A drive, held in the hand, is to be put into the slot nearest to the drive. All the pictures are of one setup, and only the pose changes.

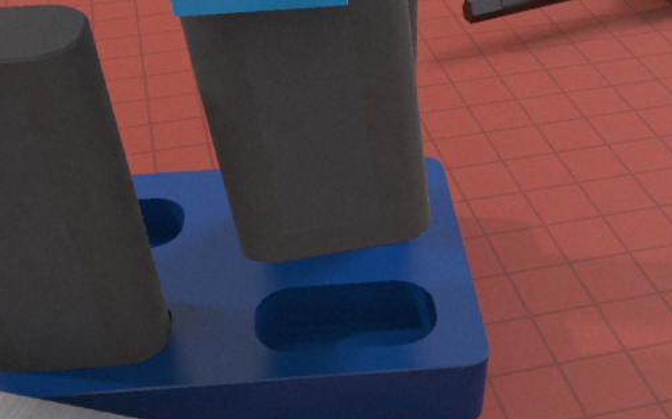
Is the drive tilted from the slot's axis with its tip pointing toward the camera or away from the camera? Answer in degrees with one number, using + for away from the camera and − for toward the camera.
-10

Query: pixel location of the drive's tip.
(335, 231)

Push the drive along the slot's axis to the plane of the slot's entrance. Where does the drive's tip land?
(340, 305)

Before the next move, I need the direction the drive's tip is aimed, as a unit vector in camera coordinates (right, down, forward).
[0.14, 0.78, 0.61]

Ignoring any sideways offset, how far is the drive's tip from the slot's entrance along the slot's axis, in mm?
17 mm

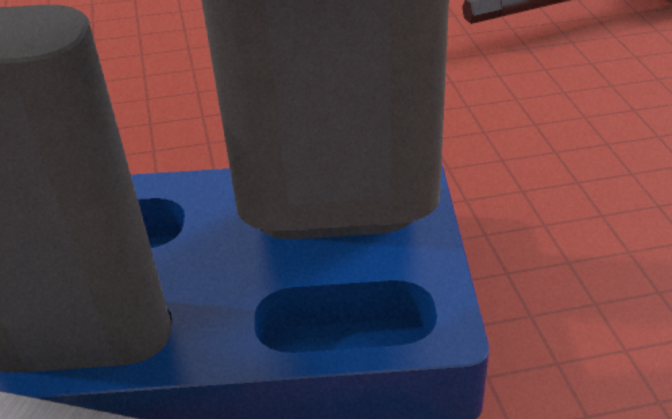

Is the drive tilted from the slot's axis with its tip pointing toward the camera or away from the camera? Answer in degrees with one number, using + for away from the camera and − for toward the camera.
0

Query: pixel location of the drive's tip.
(338, 197)

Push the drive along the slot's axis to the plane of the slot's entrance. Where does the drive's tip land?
(345, 315)

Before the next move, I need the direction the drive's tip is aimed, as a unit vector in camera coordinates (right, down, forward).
[0.02, 0.67, 0.74]

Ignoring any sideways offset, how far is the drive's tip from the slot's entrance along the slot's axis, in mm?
26 mm

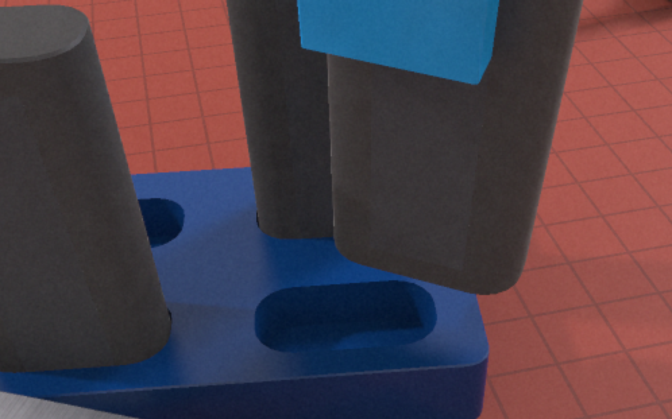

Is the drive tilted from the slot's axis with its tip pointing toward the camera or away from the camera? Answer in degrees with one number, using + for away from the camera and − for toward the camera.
+6

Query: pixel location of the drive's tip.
(429, 246)

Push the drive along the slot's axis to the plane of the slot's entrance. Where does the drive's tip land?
(427, 314)

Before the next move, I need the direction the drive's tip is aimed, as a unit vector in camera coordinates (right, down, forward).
[-0.01, 0.59, 0.81]

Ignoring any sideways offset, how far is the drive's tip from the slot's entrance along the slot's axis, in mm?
16 mm

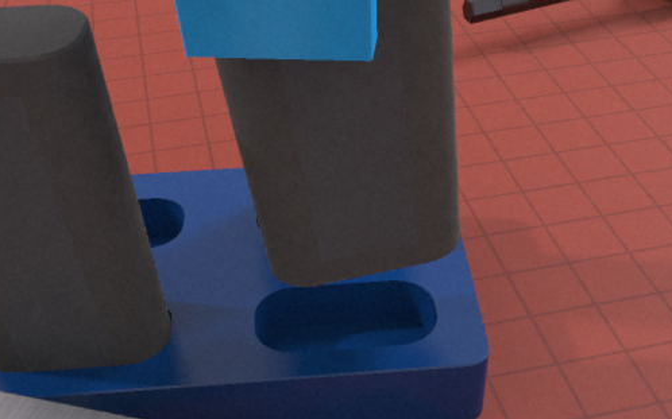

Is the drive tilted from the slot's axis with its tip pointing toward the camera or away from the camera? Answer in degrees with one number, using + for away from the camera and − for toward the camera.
+1

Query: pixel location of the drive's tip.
(363, 244)

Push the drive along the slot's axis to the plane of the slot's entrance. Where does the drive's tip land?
(366, 313)

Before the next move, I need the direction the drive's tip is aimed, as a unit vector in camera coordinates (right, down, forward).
[0.11, 0.65, 0.75]

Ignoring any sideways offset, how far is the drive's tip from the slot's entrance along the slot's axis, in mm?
16 mm

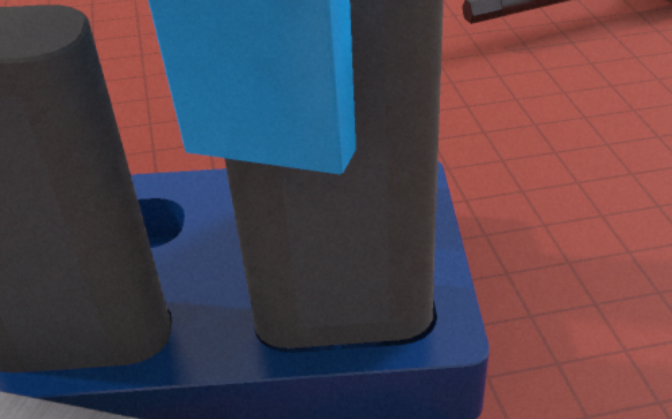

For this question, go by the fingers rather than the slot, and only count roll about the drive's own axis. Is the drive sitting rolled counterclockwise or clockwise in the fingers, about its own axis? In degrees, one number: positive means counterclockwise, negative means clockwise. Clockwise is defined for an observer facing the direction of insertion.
+21

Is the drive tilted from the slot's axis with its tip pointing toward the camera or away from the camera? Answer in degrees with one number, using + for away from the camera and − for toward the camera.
0

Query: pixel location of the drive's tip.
(343, 313)

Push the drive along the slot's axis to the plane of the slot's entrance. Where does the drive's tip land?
(343, 314)

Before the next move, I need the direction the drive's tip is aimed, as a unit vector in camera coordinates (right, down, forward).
[0.03, 0.67, 0.74]

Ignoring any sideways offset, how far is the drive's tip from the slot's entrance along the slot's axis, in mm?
0 mm

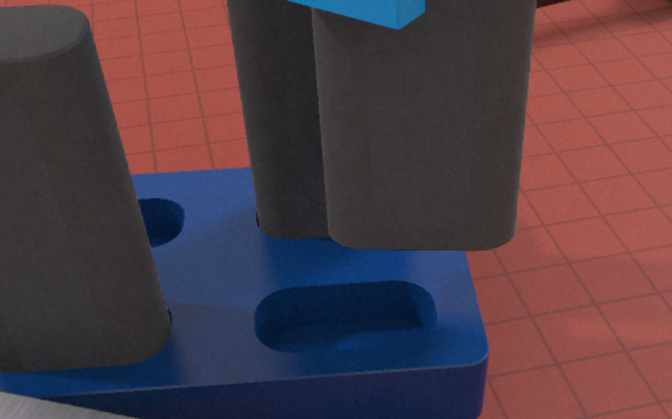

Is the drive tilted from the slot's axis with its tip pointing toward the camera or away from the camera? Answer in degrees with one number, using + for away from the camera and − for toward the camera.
-6

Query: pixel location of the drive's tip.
(421, 226)

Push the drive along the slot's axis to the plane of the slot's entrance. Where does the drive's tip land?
(419, 290)

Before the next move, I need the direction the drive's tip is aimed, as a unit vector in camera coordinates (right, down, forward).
[0.03, 0.75, 0.66]

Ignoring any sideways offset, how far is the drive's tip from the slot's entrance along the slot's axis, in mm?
15 mm
